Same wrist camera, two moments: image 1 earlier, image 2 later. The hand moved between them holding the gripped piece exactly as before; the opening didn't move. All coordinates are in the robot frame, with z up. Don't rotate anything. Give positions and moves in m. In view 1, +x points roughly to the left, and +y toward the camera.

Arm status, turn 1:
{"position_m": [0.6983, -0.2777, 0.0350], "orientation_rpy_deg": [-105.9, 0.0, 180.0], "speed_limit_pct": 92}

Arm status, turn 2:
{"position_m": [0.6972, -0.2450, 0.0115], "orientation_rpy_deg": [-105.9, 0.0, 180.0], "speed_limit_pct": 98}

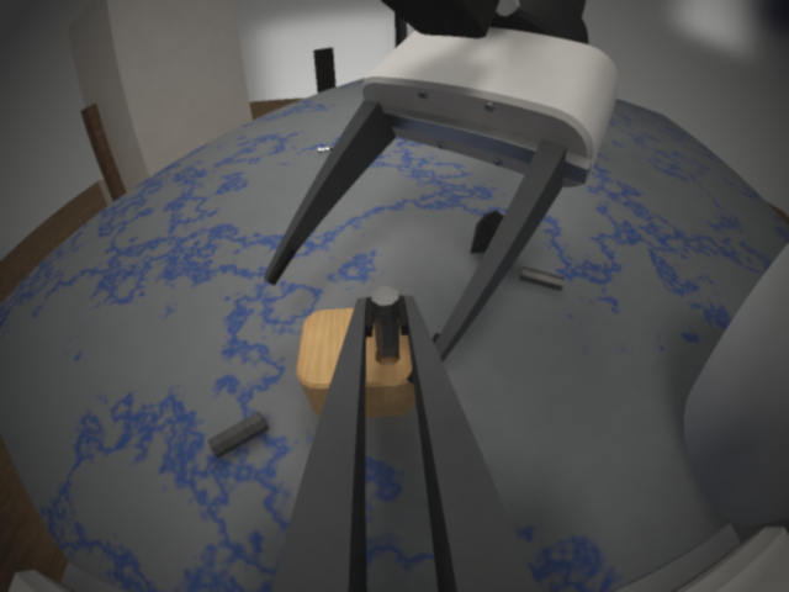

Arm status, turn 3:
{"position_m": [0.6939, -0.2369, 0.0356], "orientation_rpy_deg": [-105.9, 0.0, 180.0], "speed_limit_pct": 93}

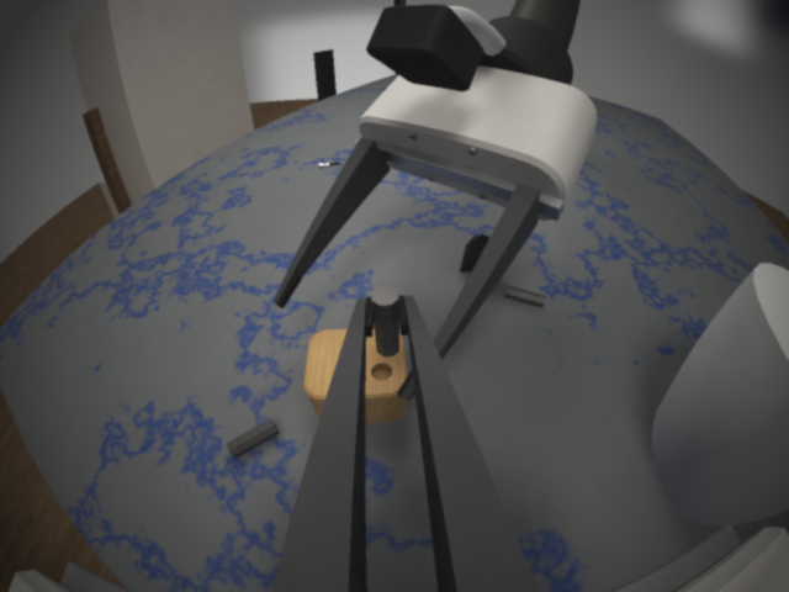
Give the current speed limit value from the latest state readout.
93%
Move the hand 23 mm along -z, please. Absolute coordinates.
[0.6939, -0.2369, 0.0126]
